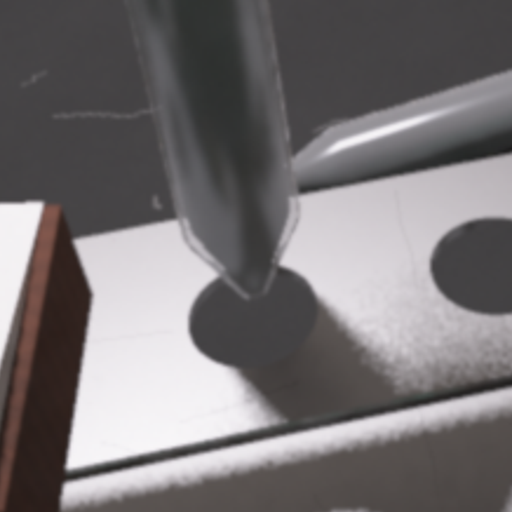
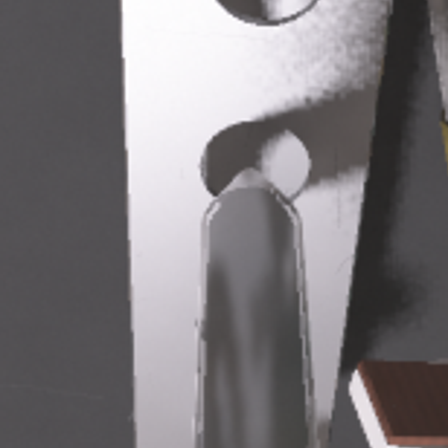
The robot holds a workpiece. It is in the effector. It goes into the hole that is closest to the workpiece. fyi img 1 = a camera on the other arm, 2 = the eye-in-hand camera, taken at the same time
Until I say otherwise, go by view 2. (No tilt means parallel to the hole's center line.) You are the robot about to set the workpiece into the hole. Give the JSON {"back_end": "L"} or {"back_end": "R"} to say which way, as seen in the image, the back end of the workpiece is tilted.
{"back_end": "R"}
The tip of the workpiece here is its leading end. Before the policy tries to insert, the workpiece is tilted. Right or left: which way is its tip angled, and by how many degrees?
Left, 2.2 degrees
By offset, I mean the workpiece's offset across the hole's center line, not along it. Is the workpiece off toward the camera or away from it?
toward
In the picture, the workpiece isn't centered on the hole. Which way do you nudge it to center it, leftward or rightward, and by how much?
Rightward, 1 mm
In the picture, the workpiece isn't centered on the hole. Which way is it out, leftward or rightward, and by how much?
Leftward, 1 mm
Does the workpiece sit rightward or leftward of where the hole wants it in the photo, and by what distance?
Leftward, 1 mm
